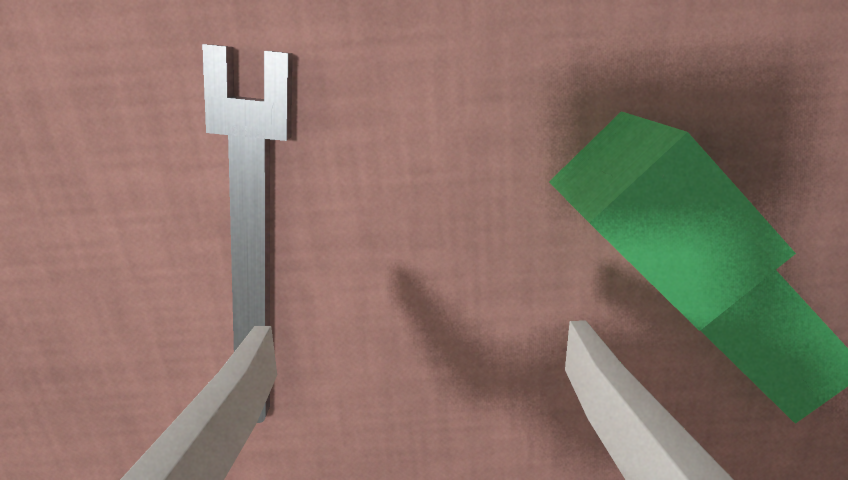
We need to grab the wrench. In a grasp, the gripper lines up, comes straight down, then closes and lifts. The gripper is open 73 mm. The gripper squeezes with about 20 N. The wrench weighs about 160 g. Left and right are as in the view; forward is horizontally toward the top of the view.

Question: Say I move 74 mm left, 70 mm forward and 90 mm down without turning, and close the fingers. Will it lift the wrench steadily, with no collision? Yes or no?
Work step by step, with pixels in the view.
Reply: Open fingertips: [114, 50] and [316, 48]
Their height above the table: 5 mm
Way in: clear.
The fingers overlap it by 3 mm from their tips.
Width at the pads: 29 mm
Once gripped, the pads press on it head-on.
Weight: about 160 g
Center of mass: [250, 239], 72 mm horizontally from the middle of where it's gripped
The pads can hold that.
Answer: Yes
